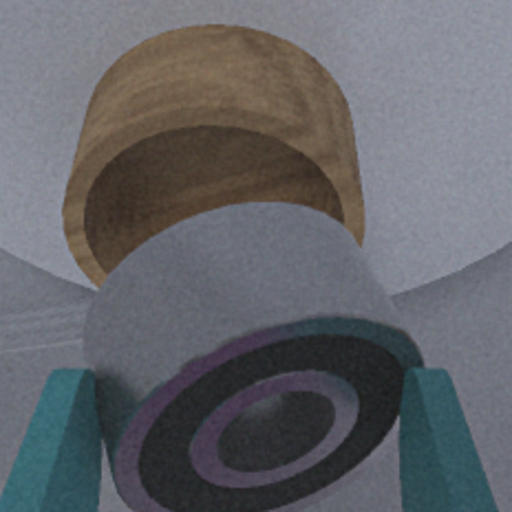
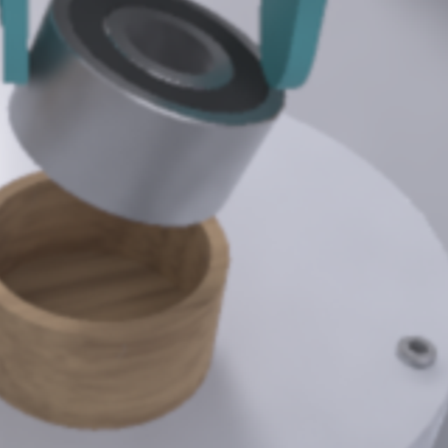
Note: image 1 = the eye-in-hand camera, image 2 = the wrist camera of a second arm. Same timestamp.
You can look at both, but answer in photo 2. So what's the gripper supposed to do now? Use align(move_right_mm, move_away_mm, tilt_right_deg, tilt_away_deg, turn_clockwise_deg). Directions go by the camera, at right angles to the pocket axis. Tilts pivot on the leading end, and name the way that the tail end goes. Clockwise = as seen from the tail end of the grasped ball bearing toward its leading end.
align(-2.5, -2.5, -18, -1, 0)
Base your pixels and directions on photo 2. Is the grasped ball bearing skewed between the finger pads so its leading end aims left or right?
Left
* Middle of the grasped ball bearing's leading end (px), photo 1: [229, 315]
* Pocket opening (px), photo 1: [214, 229]
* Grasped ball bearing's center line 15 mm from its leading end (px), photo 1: [267, 409]
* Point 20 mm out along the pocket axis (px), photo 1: [207, 337]
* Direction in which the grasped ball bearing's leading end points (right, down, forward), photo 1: [-0.32, -0.59, 0.74]
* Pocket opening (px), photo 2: [96, 242]
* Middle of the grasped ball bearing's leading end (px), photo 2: [120, 142]
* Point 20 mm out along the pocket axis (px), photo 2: [104, 141]
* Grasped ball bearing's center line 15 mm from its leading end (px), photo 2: [160, 63]
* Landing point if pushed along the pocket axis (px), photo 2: [112, 233]
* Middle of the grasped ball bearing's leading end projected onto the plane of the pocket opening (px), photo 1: [232, 218]
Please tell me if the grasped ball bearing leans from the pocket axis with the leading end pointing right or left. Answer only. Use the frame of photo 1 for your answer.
Left
